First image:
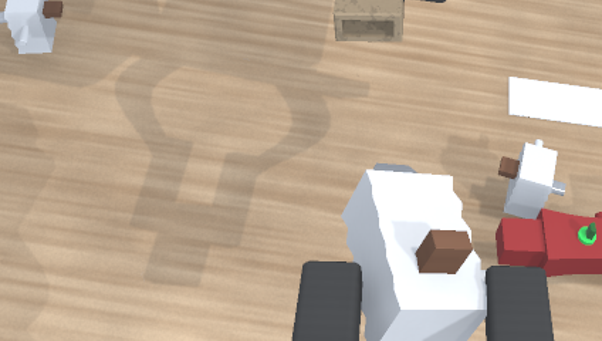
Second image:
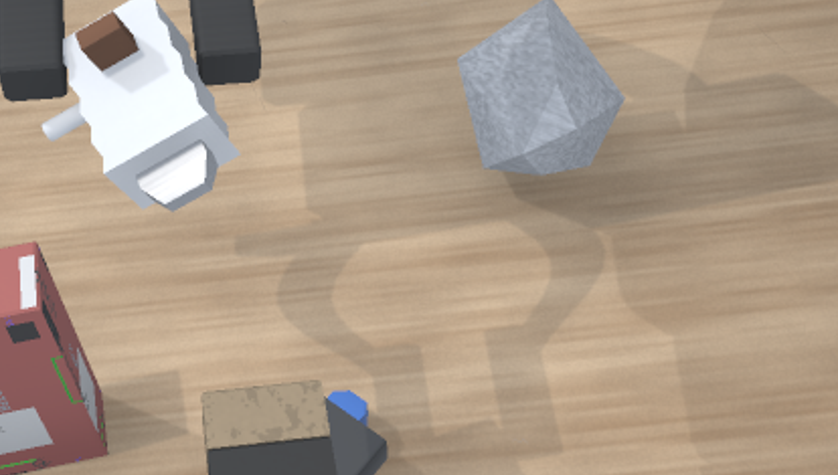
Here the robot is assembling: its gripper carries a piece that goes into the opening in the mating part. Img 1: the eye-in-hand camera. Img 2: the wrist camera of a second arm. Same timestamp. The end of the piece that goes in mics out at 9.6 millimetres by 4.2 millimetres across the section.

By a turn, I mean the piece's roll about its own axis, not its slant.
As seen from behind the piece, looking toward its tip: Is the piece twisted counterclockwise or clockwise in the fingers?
clockwise
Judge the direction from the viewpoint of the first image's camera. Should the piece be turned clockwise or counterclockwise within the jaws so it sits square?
counterclockwise
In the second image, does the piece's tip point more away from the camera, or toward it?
toward
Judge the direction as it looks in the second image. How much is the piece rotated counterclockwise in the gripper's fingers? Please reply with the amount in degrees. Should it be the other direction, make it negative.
23
